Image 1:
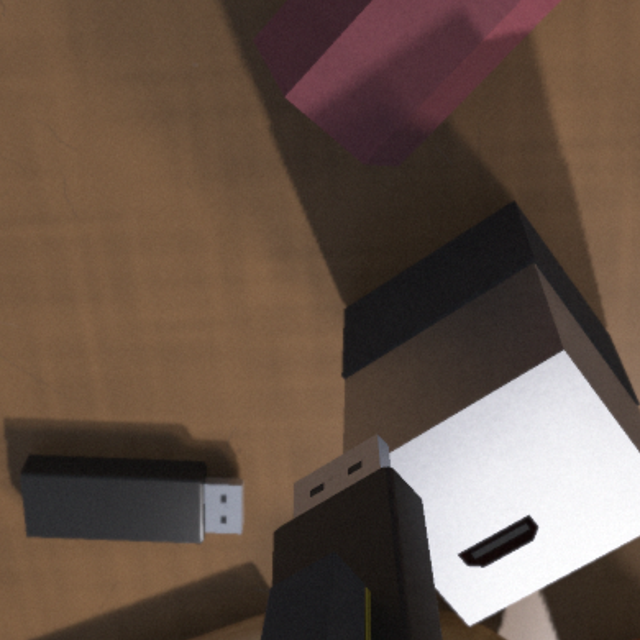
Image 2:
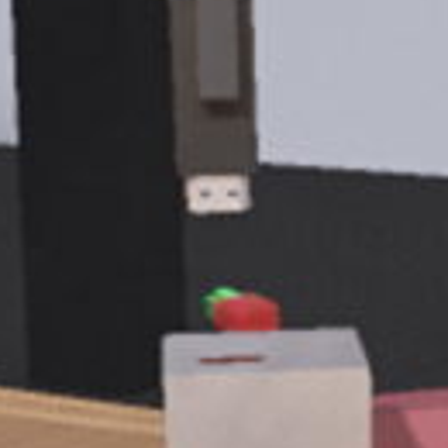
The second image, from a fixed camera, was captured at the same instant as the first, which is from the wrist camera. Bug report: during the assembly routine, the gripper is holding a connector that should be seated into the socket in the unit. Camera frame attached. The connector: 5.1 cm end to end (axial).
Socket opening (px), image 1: x=501, y=544
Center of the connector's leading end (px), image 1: x=344, y=467
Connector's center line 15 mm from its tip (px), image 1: x=349, y=548
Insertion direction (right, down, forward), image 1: [0.00, -0.41, 0.91]
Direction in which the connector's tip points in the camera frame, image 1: [-0.05, -0.49, 0.87]
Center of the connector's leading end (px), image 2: x=219, y=209
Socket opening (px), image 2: x=231, y=359
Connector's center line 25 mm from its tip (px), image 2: x=215, y=104
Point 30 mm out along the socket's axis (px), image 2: x=227, y=223
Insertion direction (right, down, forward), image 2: [0.01, 0.98, 0.20]
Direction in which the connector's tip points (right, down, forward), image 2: [0.00, 0.95, 0.30]
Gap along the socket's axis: 26.0 mm
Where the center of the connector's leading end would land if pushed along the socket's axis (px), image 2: x=222, y=317
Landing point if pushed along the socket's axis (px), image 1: x=347, y=369
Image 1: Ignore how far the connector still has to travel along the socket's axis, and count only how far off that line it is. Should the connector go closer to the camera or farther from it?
Farther
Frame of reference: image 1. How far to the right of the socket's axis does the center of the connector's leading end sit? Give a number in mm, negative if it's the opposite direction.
-22.7
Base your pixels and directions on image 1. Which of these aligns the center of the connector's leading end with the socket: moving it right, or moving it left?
Right
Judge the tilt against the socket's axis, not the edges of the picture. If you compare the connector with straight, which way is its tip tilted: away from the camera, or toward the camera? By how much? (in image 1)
Toward the camera, 6 degrees
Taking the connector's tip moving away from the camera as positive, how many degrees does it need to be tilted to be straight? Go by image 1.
6°
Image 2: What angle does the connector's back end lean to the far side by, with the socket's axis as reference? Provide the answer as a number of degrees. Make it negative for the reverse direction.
-6
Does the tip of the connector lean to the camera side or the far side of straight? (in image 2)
It leans to the far side, by 6°.
